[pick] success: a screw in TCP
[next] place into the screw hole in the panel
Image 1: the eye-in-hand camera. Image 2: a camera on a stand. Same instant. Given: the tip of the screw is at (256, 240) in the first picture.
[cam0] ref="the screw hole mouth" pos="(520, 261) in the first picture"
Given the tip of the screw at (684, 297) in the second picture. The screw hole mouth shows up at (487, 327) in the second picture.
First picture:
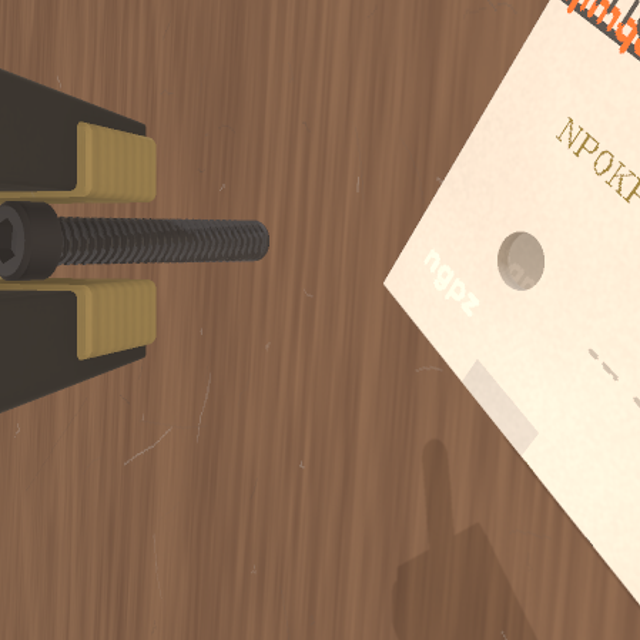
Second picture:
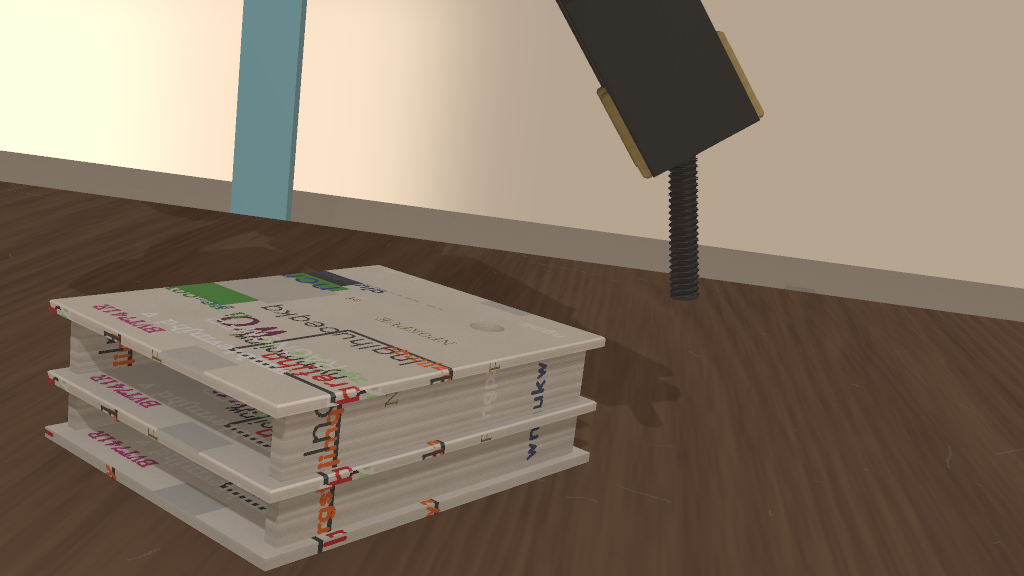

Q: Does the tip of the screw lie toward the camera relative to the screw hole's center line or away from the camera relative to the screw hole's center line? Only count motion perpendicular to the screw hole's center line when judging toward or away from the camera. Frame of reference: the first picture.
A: Away

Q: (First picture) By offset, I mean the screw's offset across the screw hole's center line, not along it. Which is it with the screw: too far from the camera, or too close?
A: Too far from the camera, 38.1 mm.

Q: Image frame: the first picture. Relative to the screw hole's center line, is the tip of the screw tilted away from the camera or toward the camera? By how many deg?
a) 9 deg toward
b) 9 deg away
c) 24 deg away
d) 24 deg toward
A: b

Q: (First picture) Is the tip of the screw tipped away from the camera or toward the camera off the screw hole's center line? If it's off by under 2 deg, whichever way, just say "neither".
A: Away
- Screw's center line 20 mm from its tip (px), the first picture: (147, 240)
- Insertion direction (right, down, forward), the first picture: [0.80, 0.00, 0.60]
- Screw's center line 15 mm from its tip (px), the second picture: (683, 222)
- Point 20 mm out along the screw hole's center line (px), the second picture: (498, 230)
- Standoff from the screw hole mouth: 11.5 mm
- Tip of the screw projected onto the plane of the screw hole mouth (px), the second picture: (675, 352)
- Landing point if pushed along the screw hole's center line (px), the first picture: (317, 240)

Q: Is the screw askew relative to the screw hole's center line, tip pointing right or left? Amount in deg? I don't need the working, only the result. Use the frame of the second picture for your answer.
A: 9 deg right

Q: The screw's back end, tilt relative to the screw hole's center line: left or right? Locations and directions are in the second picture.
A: Left
